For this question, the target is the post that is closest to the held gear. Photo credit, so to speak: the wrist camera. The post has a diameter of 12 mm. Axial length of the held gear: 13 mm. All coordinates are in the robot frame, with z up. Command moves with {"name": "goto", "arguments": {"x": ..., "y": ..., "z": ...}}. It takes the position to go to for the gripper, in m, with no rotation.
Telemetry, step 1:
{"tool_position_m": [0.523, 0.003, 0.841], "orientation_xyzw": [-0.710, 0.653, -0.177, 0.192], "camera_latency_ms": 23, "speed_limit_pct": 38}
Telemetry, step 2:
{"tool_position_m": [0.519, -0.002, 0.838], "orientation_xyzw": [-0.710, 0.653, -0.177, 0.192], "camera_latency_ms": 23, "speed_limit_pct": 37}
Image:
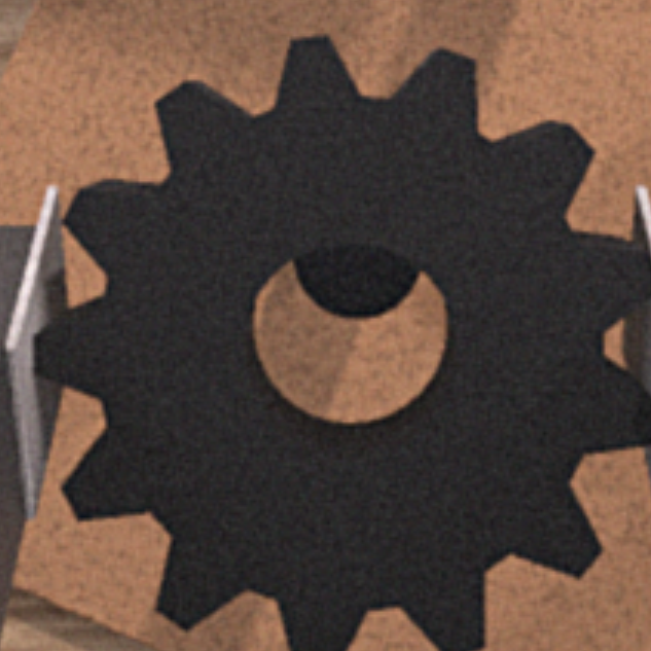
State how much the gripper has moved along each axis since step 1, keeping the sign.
[-0.004, -0.005, -0.003]
